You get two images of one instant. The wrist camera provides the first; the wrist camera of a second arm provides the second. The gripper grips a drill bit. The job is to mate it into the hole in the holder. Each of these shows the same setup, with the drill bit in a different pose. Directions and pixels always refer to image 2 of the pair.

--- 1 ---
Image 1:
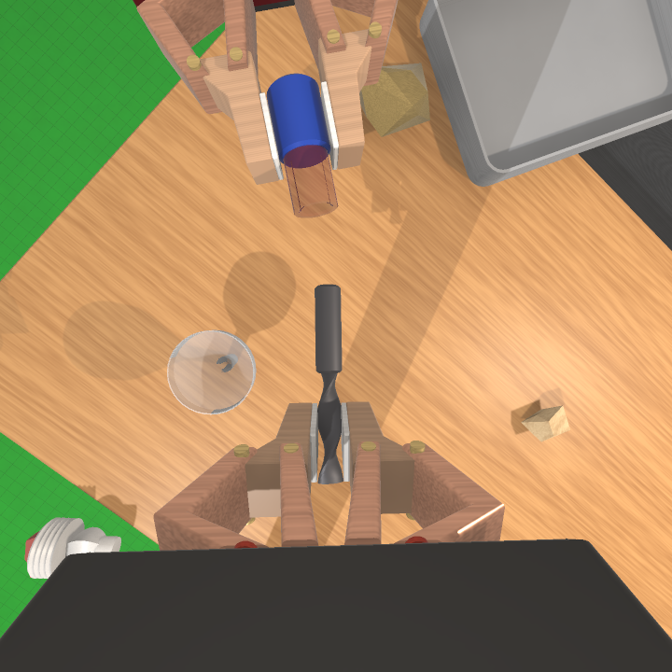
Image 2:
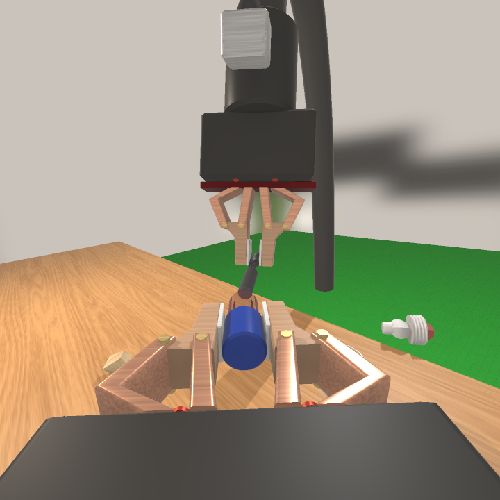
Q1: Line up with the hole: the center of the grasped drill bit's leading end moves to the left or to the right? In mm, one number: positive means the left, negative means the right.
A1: 1.1

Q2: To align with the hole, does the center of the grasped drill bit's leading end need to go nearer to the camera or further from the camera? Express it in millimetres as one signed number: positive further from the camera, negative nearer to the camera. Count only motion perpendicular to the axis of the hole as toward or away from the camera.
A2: -7.0
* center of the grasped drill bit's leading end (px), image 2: [244, 293]
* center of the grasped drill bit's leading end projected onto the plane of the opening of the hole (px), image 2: [245, 313]
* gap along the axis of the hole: 29.2 mm

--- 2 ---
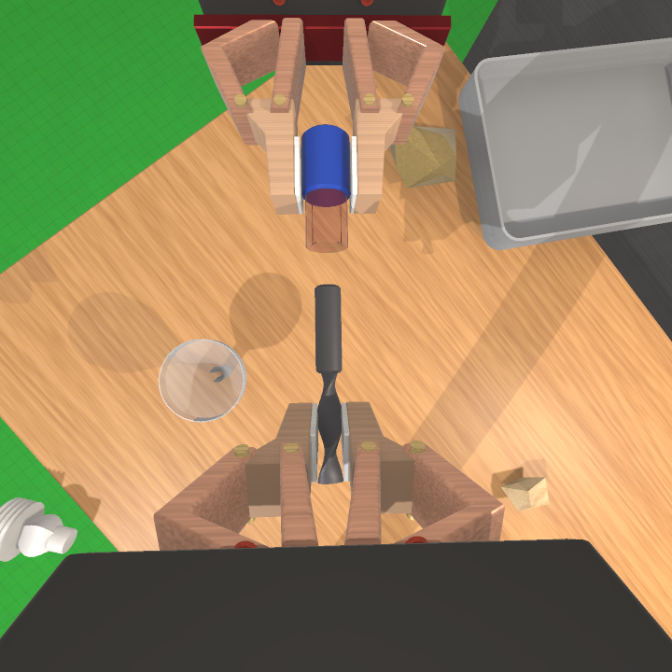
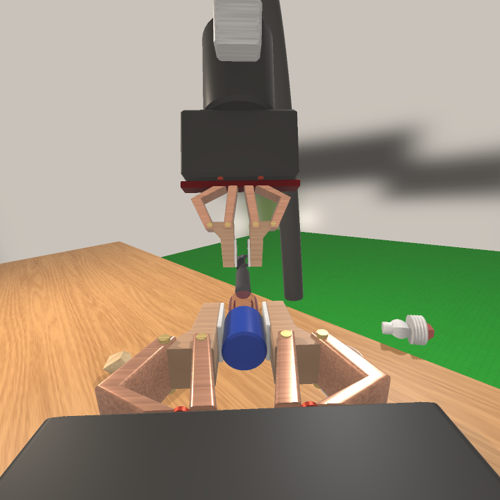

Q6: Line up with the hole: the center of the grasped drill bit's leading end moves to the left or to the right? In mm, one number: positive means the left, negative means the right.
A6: 0.0

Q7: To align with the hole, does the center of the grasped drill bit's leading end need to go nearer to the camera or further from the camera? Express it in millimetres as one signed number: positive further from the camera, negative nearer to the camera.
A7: 0.0
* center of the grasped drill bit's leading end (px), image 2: [243, 292]
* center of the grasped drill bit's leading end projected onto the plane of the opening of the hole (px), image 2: [243, 303]
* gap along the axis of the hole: 16.4 mm

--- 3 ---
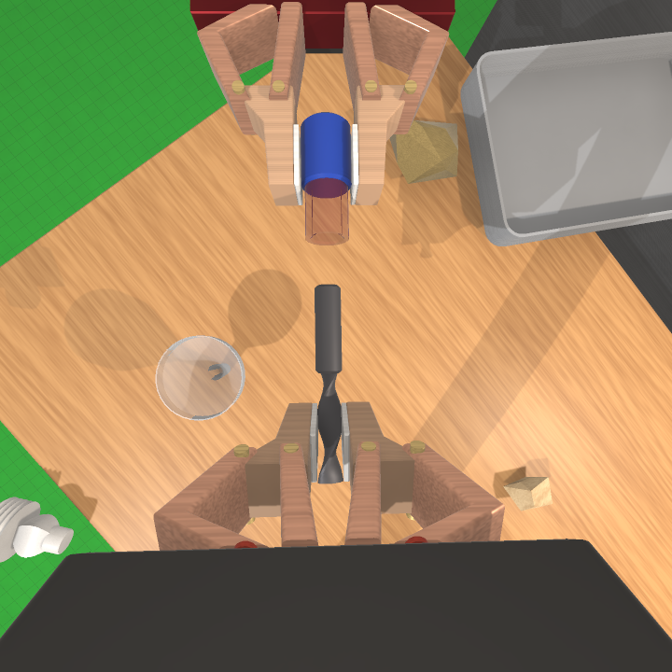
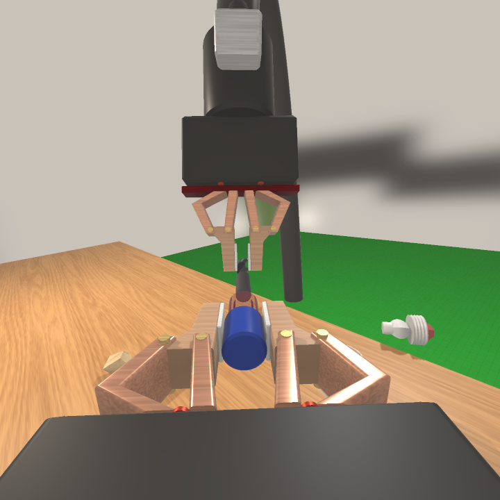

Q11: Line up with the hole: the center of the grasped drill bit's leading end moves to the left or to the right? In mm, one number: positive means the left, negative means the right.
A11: 0.2

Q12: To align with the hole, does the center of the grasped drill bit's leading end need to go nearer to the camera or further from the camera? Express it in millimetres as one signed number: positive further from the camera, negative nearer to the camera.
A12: -3.5
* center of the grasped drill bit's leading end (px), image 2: [243, 295]
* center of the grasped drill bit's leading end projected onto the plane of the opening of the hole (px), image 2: [243, 308]
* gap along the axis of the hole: 18.4 mm
